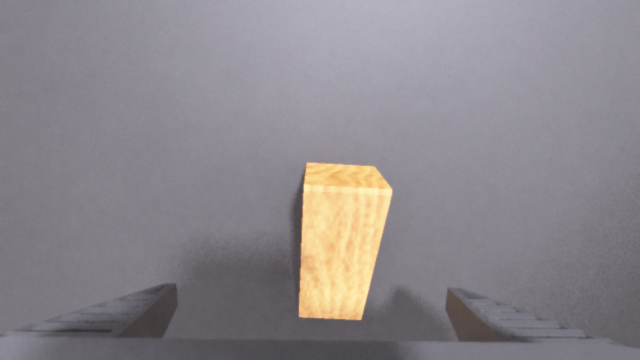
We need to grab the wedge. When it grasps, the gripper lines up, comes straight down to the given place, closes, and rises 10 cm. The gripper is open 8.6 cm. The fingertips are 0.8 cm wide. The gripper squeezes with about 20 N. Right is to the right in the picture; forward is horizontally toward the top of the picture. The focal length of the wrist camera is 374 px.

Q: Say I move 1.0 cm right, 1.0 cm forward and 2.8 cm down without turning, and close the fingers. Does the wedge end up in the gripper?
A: Yes.
